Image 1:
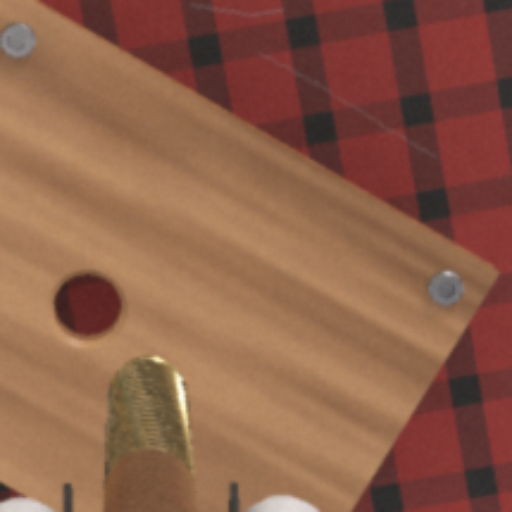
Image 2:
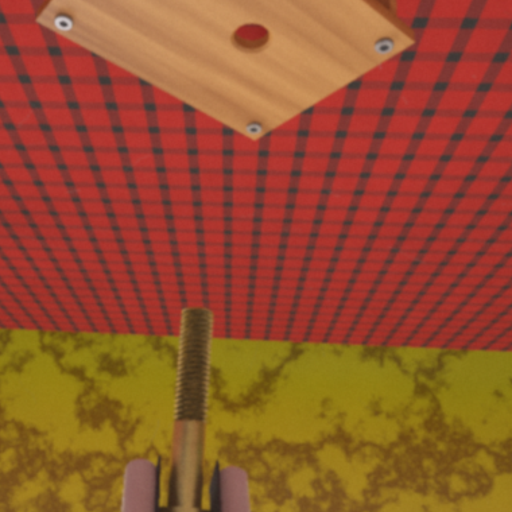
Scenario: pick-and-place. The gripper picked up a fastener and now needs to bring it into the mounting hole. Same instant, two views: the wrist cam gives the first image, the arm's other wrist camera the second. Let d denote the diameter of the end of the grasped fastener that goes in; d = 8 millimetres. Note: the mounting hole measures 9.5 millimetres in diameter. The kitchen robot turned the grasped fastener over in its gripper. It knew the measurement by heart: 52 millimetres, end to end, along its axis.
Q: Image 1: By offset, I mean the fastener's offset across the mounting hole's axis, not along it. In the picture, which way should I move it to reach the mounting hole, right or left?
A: left
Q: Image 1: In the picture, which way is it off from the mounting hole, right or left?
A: right
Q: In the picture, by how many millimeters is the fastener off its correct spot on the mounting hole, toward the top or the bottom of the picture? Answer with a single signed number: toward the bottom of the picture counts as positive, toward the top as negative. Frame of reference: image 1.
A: -11 mm
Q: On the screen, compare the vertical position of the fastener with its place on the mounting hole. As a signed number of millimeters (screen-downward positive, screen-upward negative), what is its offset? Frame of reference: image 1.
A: -11 mm
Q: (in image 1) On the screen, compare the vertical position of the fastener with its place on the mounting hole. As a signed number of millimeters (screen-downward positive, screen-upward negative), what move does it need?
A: +11 mm
